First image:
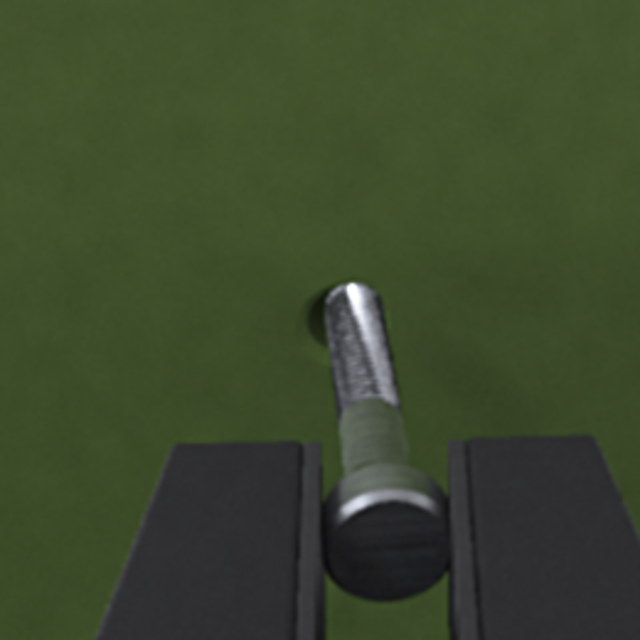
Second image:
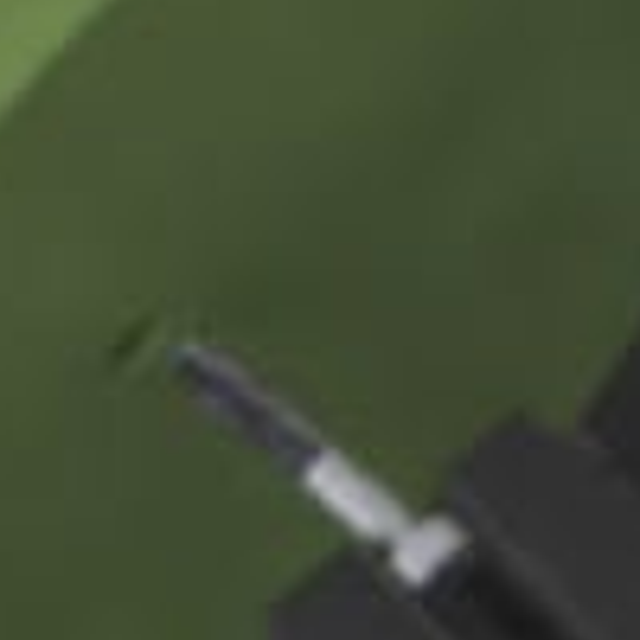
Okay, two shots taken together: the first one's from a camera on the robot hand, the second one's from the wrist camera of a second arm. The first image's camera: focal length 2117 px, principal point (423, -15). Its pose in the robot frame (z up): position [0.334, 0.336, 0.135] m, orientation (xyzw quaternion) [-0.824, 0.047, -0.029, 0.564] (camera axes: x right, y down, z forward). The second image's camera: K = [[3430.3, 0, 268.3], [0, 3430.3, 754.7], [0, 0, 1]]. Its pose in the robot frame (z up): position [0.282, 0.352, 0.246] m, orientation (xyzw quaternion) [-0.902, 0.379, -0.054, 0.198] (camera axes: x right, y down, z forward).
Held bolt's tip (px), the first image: (353, 307)
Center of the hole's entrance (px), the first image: (342, 326)
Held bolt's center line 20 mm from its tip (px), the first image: (389, 551)
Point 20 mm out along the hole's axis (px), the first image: (377, 557)
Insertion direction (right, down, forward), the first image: [-0.11, -0.36, 0.93]
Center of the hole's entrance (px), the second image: (138, 345)
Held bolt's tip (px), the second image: (187, 353)
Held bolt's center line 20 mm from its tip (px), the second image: (447, 579)
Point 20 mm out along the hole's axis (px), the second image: (392, 562)
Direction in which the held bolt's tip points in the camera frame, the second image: [-0.70, -0.64, 0.31]
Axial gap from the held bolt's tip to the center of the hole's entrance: 4.0 mm
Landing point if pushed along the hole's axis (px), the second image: (137, 310)
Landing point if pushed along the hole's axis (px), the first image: (347, 269)
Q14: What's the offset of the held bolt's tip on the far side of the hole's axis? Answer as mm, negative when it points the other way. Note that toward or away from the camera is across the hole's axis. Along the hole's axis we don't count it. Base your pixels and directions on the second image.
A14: -3.1
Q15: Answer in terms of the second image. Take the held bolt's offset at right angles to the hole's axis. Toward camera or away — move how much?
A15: 3.1 mm away from the camera.
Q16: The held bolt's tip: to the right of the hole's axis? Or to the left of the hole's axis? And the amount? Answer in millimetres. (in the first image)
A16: Right, 0.7 mm
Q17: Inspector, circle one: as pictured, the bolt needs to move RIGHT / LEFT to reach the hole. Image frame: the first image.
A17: Left
